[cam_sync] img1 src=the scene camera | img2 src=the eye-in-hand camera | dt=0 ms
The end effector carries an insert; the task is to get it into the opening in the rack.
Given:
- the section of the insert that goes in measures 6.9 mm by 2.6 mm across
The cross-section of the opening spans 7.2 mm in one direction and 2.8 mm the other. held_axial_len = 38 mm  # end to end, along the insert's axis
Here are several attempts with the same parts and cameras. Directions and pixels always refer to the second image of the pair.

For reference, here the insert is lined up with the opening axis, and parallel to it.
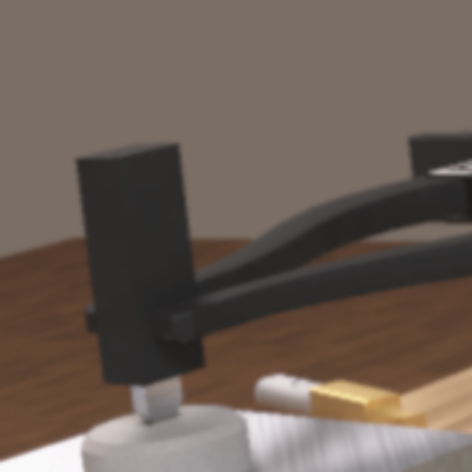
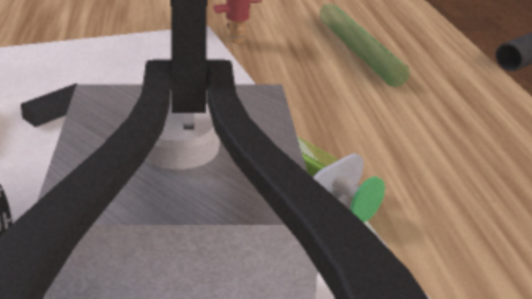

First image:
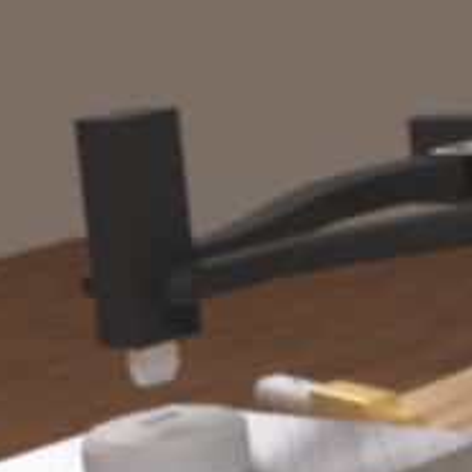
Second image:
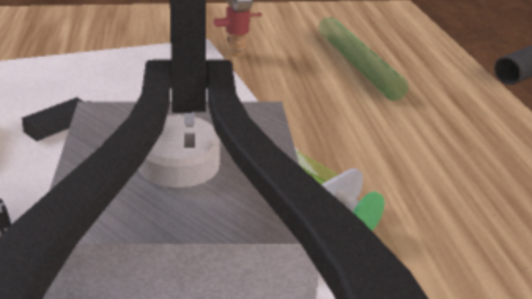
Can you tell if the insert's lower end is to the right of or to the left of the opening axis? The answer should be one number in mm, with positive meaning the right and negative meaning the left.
0.0

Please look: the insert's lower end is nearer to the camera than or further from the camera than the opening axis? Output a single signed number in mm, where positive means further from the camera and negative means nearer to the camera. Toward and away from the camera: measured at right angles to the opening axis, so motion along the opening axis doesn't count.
0.0

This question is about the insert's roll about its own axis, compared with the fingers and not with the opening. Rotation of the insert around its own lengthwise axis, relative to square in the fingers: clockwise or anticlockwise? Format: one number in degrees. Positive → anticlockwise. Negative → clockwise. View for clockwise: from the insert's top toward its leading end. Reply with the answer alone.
0
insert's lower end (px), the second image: [189, 122]
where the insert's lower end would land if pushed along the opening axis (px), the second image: [189, 140]

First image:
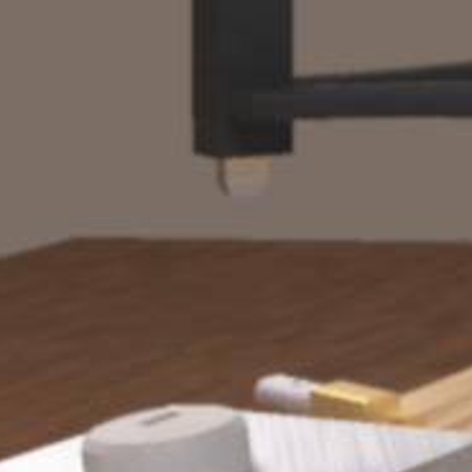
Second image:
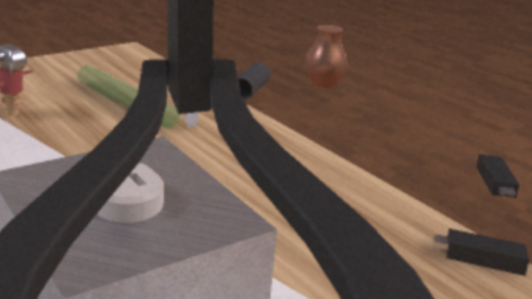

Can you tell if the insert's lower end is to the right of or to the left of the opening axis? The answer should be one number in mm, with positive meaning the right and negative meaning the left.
13.2

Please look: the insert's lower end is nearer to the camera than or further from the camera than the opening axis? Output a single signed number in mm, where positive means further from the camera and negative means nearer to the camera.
-19.6

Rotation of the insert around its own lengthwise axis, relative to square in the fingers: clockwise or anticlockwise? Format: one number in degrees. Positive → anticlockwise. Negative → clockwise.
13
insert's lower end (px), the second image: [189, 122]
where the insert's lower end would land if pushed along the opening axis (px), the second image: [184, 218]

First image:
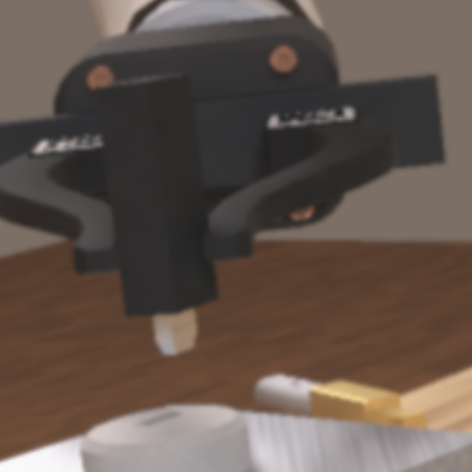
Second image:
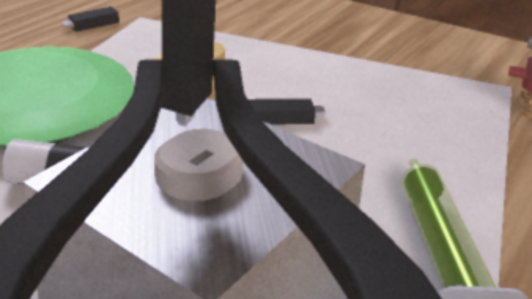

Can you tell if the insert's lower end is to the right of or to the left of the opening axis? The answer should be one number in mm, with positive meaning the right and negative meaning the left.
-3.9

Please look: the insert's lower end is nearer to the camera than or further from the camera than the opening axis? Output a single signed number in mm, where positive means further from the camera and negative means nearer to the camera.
1.7

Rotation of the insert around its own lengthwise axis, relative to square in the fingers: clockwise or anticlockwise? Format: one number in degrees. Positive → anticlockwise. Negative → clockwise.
-25
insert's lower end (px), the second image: [186, 121]
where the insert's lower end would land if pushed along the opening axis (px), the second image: [186, 153]

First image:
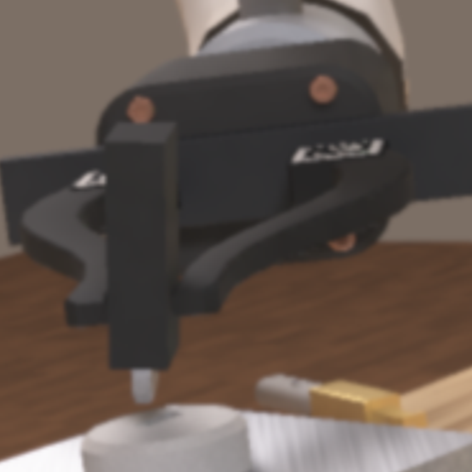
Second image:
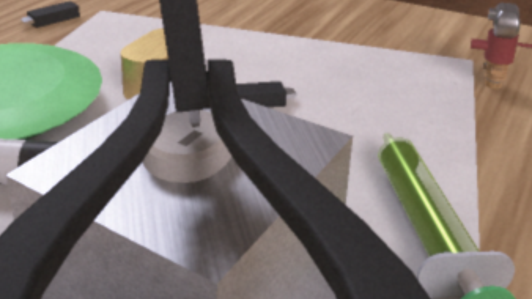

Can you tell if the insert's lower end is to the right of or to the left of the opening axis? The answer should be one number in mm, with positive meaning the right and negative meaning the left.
1.4

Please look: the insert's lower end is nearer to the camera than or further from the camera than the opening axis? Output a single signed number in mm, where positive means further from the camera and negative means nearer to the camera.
1.5

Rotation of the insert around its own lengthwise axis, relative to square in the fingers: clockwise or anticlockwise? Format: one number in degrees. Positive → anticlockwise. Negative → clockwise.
0
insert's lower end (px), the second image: [196, 122]
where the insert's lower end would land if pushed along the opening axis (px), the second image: [196, 134]

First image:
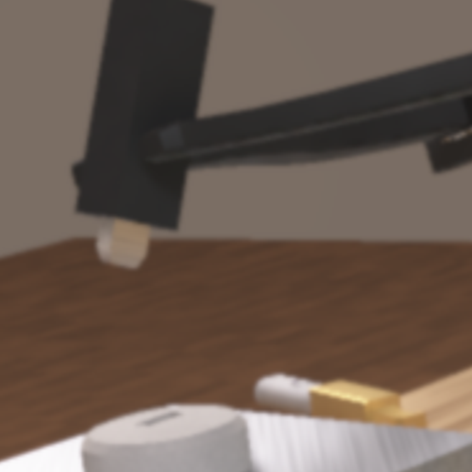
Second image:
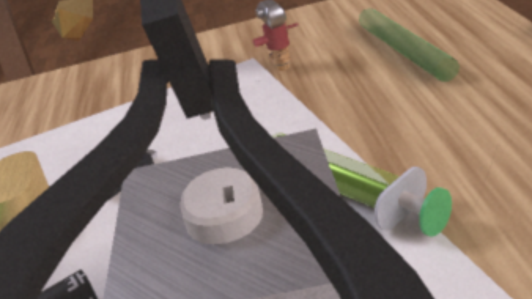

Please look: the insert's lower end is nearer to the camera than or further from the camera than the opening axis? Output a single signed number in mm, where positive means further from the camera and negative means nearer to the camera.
4.3

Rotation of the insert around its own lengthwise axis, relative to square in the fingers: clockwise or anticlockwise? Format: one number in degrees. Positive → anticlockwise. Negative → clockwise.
5
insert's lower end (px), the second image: [206, 112]
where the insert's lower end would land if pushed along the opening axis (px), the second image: [227, 185]
